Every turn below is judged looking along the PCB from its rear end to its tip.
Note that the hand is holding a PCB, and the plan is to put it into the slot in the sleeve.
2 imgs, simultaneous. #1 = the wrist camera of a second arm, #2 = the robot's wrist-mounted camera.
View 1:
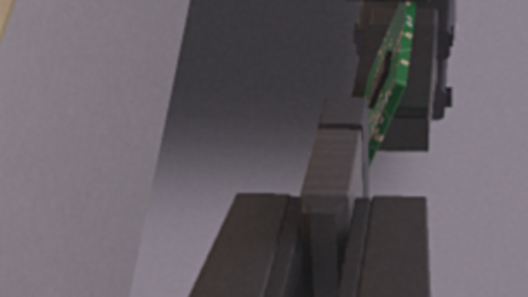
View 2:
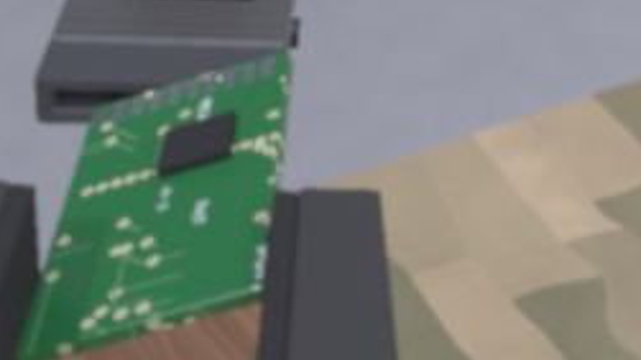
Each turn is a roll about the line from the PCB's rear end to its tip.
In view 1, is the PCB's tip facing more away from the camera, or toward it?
toward
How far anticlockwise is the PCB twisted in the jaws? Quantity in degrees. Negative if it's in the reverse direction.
+21
